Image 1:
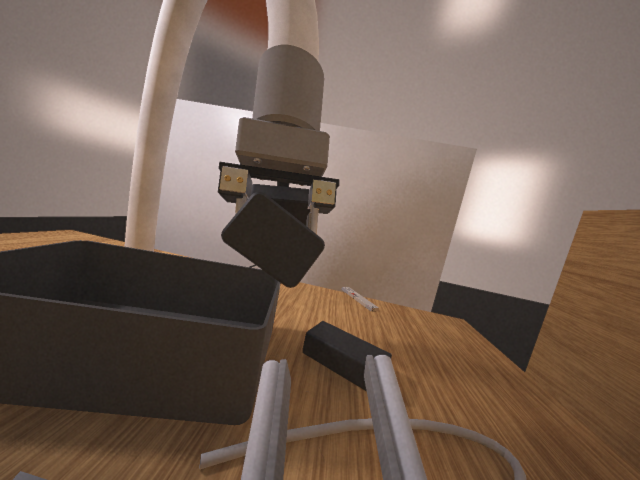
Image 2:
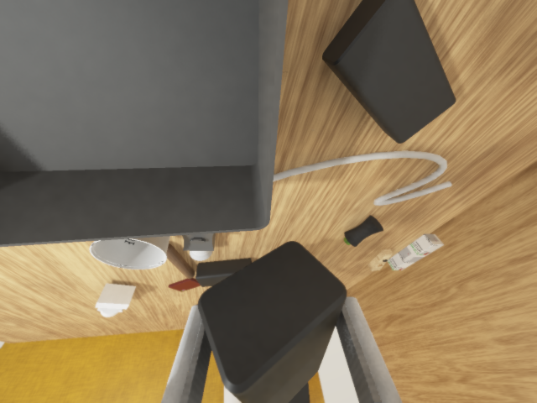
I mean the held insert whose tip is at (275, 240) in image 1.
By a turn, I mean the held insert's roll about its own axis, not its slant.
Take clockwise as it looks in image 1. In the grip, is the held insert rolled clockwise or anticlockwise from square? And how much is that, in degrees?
32 deg clockwise
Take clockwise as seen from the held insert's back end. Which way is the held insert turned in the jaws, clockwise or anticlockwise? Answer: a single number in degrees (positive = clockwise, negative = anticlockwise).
-32
